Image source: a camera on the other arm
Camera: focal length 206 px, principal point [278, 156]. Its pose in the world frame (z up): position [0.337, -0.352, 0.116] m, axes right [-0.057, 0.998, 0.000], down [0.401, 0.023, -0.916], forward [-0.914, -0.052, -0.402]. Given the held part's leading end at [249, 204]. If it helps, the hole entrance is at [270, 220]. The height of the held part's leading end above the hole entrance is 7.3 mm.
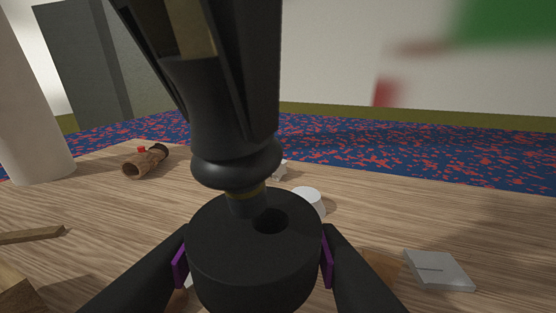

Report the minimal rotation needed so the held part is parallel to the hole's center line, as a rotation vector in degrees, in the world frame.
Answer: [-5, -9, 0]
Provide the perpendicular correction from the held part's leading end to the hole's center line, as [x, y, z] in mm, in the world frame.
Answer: [-0.8, 7.2, 0.0]
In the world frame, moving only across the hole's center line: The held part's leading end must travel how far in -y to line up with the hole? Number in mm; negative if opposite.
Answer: -7.2
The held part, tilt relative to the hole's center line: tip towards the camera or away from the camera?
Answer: Away
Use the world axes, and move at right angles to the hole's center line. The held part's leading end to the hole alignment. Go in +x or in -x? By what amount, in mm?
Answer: -x, 0.8 mm
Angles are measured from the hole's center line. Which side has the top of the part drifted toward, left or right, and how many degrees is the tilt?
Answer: Left, 7°
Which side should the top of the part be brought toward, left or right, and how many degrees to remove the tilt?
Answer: Right, 7°
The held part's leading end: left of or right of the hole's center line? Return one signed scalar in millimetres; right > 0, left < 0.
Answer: -7.3
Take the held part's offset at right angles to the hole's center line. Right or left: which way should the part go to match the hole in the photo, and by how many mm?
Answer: Right, 7.3 mm
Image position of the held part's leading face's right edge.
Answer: [267, 202]
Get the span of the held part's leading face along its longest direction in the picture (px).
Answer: 37 px
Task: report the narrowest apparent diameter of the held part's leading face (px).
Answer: 26 px
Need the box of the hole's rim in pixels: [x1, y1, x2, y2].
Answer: [251, 208, 289, 234]
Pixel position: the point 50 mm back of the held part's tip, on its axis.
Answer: [211, 46]
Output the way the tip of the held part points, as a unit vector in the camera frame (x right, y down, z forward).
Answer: [0.10, 0.84, 0.53]
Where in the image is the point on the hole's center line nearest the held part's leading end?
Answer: [269, 204]
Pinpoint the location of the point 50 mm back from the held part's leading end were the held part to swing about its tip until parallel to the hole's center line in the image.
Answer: [238, 45]
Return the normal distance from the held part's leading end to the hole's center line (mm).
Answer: 7.3 mm
